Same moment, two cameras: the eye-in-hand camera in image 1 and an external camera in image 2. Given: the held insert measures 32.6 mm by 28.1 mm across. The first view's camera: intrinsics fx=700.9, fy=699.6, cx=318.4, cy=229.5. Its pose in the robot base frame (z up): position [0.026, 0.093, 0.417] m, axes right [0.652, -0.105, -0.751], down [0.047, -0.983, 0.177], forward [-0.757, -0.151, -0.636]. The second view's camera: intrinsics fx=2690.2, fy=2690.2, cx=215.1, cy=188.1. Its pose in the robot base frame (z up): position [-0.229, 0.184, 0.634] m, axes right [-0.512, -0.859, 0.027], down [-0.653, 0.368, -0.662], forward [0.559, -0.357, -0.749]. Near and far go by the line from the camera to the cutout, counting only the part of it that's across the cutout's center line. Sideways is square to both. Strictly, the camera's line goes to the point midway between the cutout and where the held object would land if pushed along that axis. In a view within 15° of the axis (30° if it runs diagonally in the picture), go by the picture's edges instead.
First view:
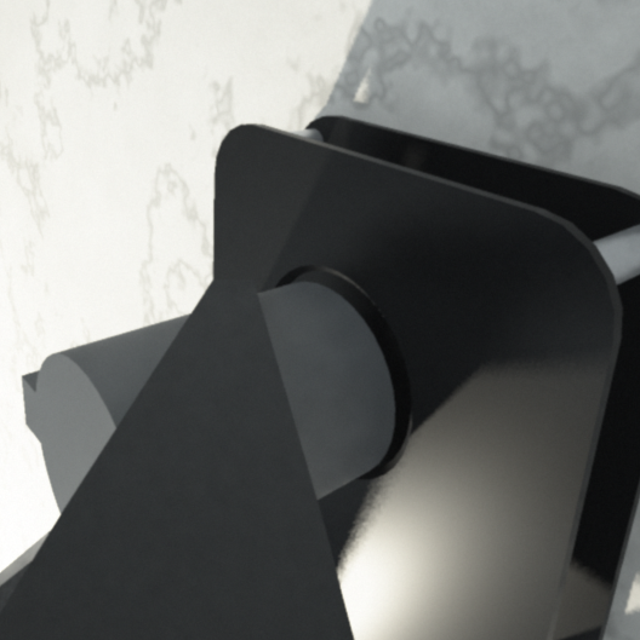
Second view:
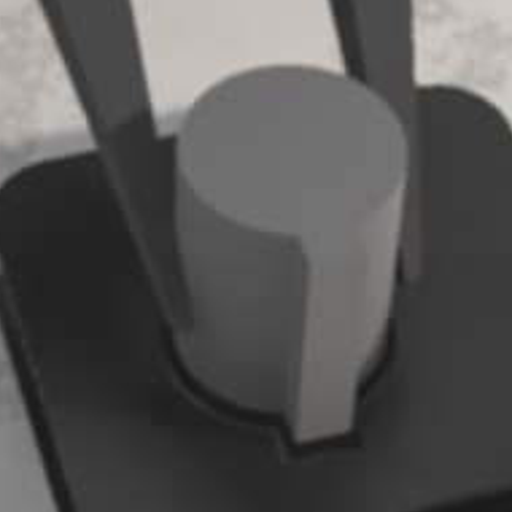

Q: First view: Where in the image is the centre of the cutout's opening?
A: (329, 372)

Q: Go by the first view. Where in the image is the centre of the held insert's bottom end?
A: (321, 377)

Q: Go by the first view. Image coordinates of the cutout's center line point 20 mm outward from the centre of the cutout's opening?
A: (211, 421)

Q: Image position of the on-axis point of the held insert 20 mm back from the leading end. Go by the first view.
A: (201, 428)

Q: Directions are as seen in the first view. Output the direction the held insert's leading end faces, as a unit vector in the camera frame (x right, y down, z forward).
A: [0.75, -0.18, 0.64]

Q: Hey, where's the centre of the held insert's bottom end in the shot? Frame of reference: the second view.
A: (279, 326)

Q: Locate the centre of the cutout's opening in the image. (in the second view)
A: (277, 335)

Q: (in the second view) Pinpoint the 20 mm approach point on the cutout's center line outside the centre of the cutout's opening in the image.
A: (284, 236)

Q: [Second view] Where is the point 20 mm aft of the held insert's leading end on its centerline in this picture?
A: (286, 227)

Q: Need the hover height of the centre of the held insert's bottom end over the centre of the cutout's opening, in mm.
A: 1.6

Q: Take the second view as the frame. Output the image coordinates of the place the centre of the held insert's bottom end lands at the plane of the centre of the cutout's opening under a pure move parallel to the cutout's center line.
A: (279, 334)

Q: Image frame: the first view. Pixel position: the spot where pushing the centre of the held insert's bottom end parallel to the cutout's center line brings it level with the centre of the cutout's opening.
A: (330, 374)

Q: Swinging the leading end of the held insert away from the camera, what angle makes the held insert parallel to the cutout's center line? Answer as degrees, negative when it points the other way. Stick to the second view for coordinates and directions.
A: 0
